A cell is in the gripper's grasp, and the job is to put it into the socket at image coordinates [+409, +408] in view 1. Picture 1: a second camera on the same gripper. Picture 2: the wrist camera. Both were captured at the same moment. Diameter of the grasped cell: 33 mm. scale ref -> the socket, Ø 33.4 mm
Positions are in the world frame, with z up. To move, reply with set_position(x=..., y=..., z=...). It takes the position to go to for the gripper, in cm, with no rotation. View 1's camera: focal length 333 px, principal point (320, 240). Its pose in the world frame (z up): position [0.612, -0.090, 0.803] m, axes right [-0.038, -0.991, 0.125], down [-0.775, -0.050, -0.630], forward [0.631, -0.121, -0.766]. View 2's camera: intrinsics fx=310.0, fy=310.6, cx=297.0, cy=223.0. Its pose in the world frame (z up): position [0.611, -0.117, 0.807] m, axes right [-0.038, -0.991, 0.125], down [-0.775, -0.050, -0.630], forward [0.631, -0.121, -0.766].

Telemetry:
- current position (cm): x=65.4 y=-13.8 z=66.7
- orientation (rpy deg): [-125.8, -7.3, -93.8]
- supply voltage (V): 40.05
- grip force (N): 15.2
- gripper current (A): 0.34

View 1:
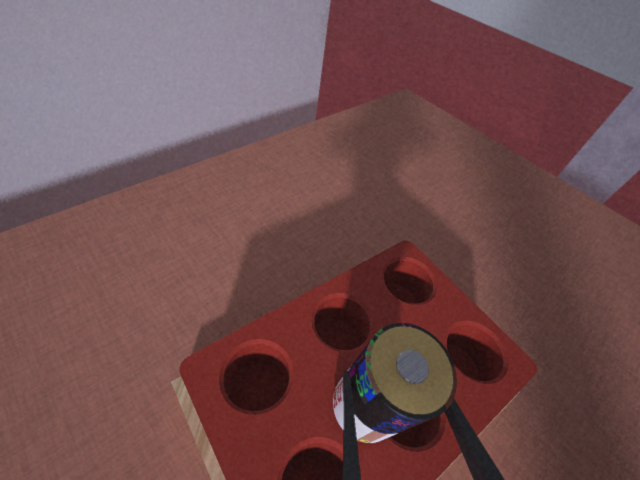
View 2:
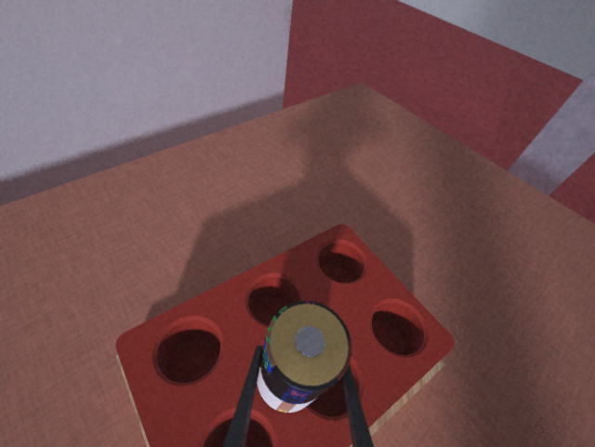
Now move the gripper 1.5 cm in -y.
set_position(x=65.4, y=-15.3, z=66.7)

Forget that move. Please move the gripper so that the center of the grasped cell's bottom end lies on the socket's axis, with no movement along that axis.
set_position(x=65.3, y=-16.1, z=66.7)
